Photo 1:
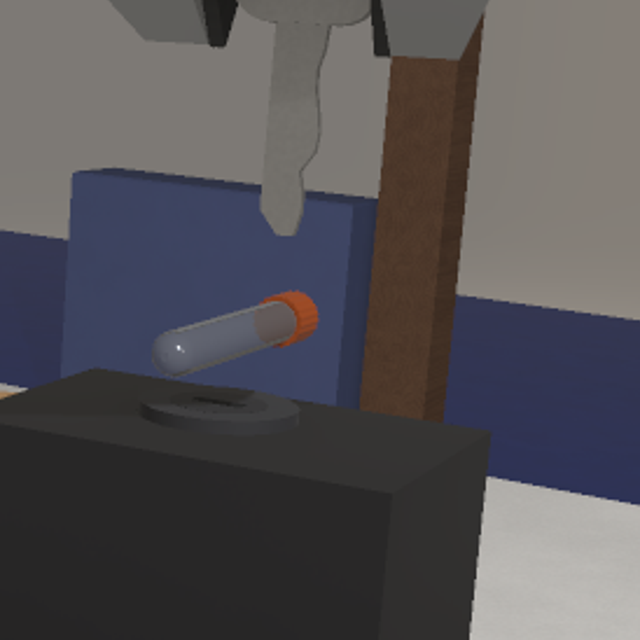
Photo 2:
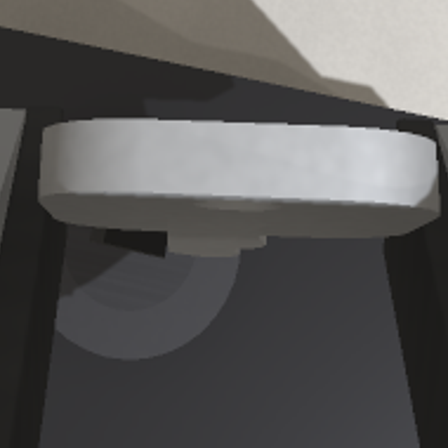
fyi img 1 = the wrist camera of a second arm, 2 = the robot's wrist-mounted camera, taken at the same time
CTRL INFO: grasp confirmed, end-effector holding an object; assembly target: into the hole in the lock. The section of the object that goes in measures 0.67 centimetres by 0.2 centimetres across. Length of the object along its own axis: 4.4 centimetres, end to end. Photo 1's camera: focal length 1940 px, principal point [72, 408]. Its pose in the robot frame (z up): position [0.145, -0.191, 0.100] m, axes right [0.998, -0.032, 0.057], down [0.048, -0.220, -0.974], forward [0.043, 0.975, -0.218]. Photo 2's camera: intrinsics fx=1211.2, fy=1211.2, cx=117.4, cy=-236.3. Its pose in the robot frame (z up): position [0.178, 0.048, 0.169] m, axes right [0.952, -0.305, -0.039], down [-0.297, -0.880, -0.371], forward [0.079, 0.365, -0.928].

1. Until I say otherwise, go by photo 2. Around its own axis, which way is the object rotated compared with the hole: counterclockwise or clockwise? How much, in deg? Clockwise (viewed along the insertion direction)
10° counterclockwise
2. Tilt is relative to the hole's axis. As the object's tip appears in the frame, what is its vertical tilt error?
Tip tilted down
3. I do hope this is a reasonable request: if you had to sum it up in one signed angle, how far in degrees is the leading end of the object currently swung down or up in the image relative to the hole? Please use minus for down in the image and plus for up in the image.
-4°
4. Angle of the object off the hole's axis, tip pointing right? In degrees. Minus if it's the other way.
0
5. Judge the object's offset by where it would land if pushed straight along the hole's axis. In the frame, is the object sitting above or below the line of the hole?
Below
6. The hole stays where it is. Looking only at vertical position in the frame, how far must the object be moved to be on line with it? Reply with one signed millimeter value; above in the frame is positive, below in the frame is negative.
+0.6 mm
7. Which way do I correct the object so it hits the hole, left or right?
left
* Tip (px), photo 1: [285, 235]
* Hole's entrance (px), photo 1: [218, 402]
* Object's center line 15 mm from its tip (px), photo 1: [296, 113]
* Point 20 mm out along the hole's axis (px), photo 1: [230, 247]
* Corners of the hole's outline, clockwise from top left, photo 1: [189, 400], [197, 396], [248, 405], [240, 408]
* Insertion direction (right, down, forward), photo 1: [-0.06, 0.97, 0.22]
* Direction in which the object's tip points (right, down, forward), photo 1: [-0.07, 0.99, 0.15]
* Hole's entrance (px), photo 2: [129, 236]
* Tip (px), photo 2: [213, 242]
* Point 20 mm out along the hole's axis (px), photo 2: [121, 233]
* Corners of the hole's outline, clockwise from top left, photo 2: [94, 214], [169, 230], [164, 258], [89, 241]
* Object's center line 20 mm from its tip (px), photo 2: [222, 215]
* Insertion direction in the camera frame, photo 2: [0.04, 0.37, 0.93]
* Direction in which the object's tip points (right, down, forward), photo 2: [0.04, 0.44, 0.90]
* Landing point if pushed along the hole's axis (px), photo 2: [205, 243]
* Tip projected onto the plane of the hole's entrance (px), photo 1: [271, 409]
